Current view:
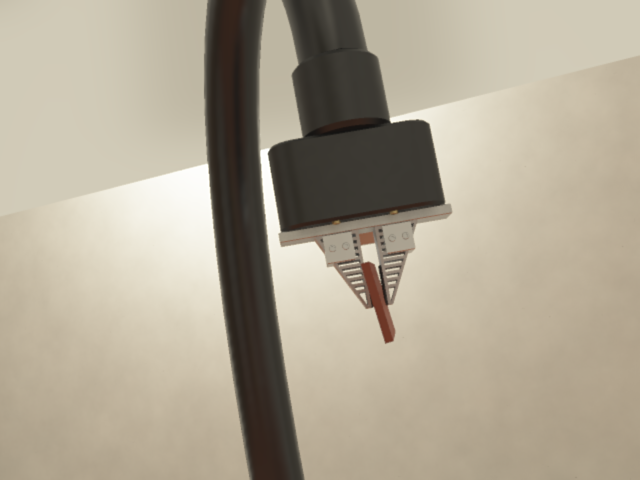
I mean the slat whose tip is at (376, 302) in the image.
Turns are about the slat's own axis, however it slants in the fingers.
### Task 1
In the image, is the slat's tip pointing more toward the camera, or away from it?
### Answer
toward

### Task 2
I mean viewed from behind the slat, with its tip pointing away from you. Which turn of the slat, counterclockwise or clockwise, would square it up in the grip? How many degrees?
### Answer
counterclockwise, 7.1 degrees
